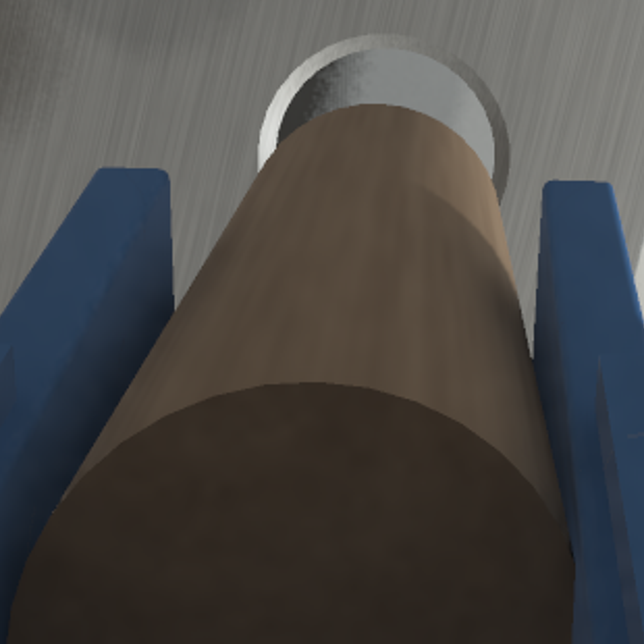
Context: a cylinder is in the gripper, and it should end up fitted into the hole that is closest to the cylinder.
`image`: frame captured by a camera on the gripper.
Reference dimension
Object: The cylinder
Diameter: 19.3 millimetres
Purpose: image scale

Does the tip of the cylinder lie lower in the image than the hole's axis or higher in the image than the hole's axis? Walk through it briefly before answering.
Leading end at [374, 228], hole at [385, 158]
Gap along the axis ≈ 22.7 mm
Pushed straight in, it lands at [390, 173]
Its miss has a component of 15.1 px down in the image
Scale that way ≈ 10.62 px/mm
Offset = 15.1 / 10.62 = 1.4 mm
Final answer: lower

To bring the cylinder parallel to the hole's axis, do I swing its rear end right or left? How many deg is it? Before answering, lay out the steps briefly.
Leading end at [374, 228]
50 mm back along its center line: [322, 543]
If it were straight, that would be at [289, 515]
The difference has a component of 32.2 px right
At about 25.7 px/mm, that's 32.2 / 25.7 = 1.3 mm
Its rear end leans asin(1.3 / 50) = 1° that way, so its leading end points left
Final answer: 1° left

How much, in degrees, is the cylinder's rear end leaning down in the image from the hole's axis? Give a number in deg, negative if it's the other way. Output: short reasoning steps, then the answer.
Leading end at [374, 228]
50 mm back along its center line: [322, 543]
If it were straight, that would be at [289, 515]
The difference has a component of 30.0 px down in the image
At about 24.4 px/mm, that's 30.0 / 24.4 = 1.2 mm
Its rear end leans asin(1.2 / 50) = 1° that way, so its leading end points up in the image
Final answer: 1
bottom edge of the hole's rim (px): [386, 265]
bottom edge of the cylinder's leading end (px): [376, 349]
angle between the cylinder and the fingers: 12°
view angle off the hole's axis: 11°
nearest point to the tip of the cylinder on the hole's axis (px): [367, 210]
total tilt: 2°
